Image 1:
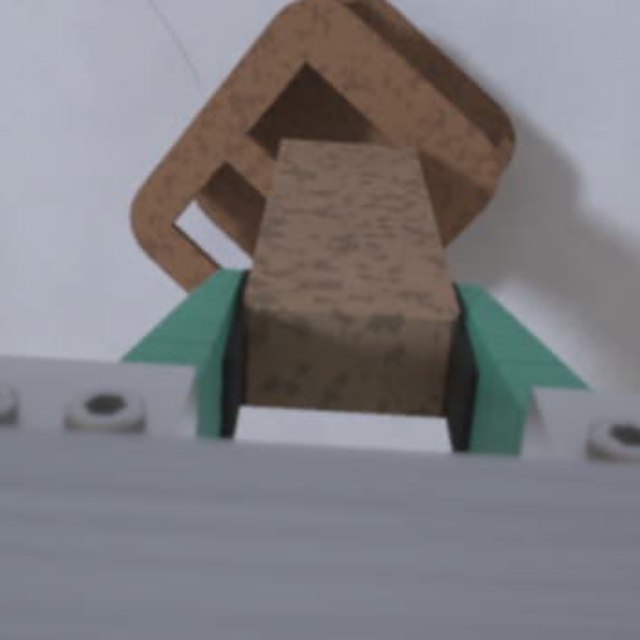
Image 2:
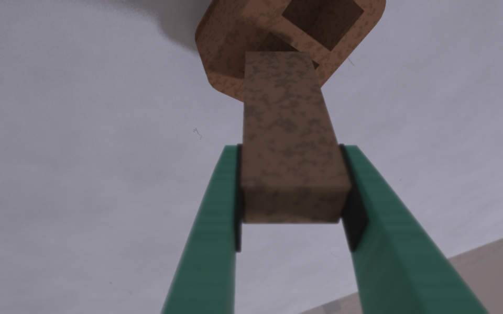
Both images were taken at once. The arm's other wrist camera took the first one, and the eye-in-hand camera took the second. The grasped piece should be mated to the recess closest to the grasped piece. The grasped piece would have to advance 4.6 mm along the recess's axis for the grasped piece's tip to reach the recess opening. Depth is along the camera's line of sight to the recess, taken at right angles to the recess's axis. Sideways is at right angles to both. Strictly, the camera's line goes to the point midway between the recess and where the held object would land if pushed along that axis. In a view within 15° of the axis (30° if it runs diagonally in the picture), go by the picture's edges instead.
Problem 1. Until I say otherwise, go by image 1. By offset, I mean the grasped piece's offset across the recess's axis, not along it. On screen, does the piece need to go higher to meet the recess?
Yes
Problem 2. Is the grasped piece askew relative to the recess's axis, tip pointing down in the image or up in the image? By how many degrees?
Up, 4 degrees
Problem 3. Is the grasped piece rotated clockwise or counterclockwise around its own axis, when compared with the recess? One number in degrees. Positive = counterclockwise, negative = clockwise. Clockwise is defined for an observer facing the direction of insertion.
36
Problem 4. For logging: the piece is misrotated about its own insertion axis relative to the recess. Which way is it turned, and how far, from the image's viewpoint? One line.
counterclockwise 36 degrees
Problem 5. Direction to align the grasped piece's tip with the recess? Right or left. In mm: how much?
Left, 4 mm
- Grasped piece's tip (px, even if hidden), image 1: (346, 179)
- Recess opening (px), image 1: (331, 151)
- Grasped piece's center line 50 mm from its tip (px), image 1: (347, 302)
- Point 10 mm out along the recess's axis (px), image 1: (315, 163)
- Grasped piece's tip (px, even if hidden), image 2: (276, 67)
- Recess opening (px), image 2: (281, 68)
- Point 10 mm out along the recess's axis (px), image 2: (290, 81)
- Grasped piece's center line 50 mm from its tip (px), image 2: (287, 160)
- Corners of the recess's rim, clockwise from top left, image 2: (269, 31), (319, 64), (291, 98), (241, 72)
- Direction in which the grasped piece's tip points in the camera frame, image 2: [0.00, -0.69, 0.72]
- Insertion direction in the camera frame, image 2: [-0.27, -0.70, 0.66]
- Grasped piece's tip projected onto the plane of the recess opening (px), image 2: (272, 61)
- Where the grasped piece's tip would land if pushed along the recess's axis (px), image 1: (353, 173)
